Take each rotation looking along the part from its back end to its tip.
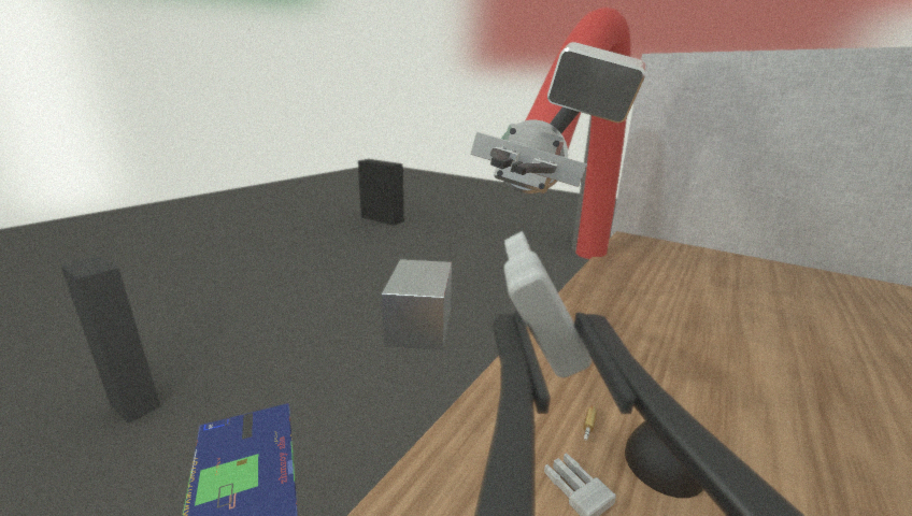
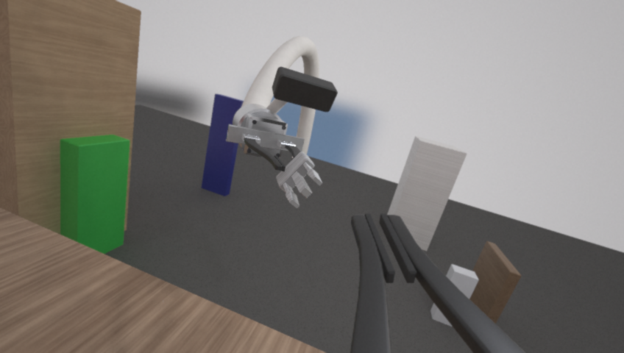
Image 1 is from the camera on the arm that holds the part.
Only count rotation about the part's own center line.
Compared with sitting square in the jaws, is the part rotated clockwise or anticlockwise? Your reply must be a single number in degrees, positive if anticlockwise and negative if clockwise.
31.7
